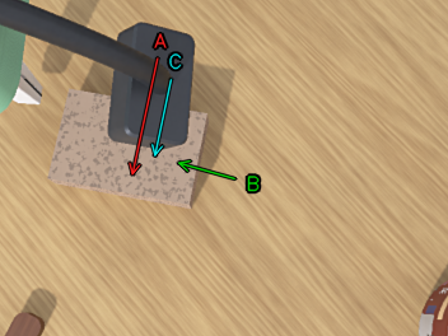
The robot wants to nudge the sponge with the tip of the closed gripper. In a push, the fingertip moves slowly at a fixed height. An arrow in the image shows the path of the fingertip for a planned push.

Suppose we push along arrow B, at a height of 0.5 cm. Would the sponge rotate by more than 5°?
No.
